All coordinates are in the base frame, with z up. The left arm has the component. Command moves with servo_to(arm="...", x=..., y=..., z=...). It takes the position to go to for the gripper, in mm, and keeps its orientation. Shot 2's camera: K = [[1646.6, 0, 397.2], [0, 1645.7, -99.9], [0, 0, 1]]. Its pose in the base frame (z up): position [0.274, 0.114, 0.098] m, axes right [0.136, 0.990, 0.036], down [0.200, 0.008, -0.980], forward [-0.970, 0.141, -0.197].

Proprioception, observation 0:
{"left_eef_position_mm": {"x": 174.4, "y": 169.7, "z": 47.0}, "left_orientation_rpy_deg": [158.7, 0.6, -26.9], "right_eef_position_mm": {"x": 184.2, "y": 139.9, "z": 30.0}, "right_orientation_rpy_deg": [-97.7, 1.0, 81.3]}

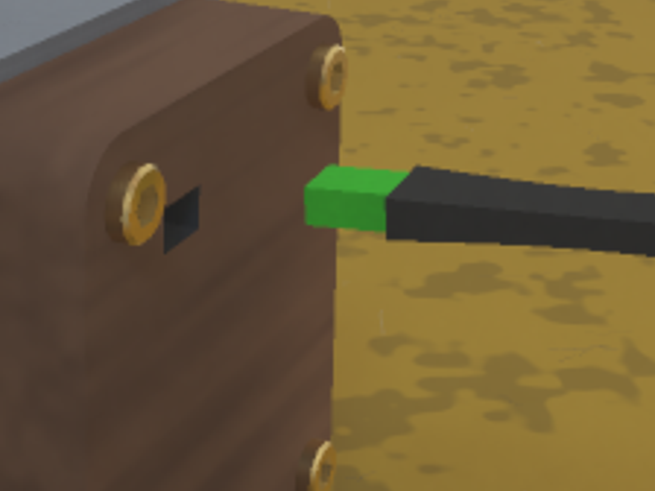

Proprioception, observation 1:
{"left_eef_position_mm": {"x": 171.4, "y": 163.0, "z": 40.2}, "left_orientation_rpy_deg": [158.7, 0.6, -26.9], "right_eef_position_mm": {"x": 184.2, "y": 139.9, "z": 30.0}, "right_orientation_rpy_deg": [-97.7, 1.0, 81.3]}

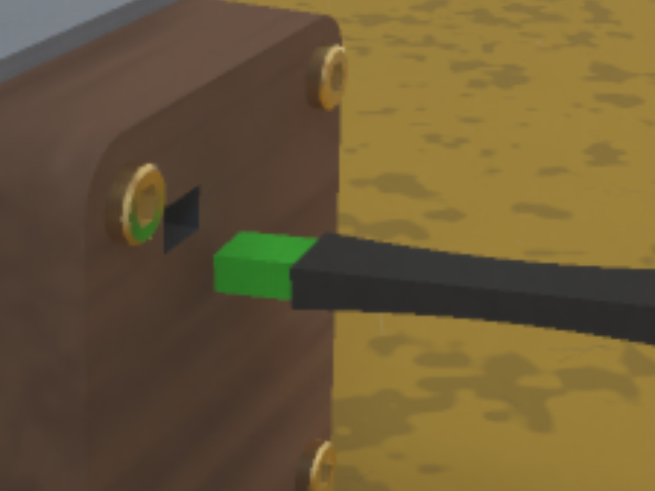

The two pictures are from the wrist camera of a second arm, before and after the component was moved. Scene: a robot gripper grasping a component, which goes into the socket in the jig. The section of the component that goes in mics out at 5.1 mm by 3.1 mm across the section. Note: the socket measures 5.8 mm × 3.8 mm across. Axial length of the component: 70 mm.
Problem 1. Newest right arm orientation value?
[-97.7, 1.0, 81.3]
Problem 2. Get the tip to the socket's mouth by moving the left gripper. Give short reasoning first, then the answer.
Now at {"x": 171.4, "y": 163.0, "z": 40.2}
Move by {"x": 2.1, "y": -3.7, "z": 4.5}
x: 171.4 + 2.1 = 173.5
y: 163.0 - 3.7 = 159.3
z: 40.2 + 4.5 = 44.7
Answer: servo_to(arm="left", x=173.5, y=159.3, z=44.7)
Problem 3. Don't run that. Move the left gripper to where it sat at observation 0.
servo_to(arm="left", x=174.4, y=169.7, z=47.0)
